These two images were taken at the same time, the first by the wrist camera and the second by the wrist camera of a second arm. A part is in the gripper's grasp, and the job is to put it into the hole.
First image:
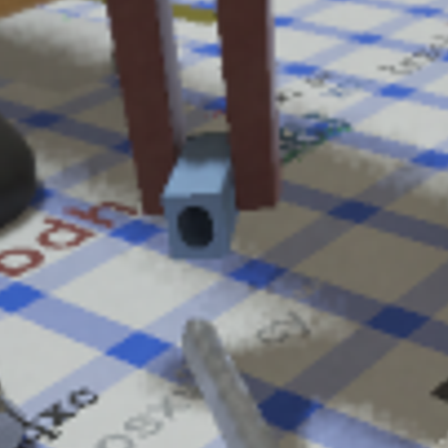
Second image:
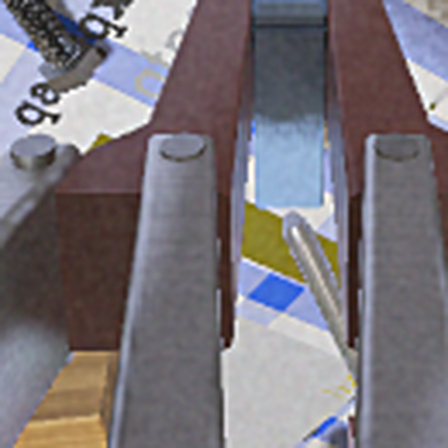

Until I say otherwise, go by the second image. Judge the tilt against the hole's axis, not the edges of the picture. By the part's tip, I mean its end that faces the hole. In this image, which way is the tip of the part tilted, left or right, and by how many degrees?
Left, 20 degrees
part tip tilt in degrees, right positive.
-20
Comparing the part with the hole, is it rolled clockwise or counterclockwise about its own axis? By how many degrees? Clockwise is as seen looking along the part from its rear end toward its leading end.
Clockwise, 22 deg
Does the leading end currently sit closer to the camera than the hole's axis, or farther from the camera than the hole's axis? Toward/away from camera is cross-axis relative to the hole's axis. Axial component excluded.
Farther
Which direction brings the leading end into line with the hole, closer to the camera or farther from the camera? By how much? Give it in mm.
Closer, 12 mm
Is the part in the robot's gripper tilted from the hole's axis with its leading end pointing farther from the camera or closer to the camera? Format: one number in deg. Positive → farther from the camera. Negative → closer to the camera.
-1
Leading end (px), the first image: (193, 329)
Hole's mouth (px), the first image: (195, 227)
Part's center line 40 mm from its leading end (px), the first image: (247, 437)
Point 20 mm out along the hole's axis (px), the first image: (182, 269)
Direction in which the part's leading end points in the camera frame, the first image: [-0.33, -0.50, 0.80]
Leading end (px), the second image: (292, 219)
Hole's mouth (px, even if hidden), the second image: (289, 179)
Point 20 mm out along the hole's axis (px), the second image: (289, 260)
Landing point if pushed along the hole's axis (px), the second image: (292, 136)
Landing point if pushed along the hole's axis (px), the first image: (206, 280)
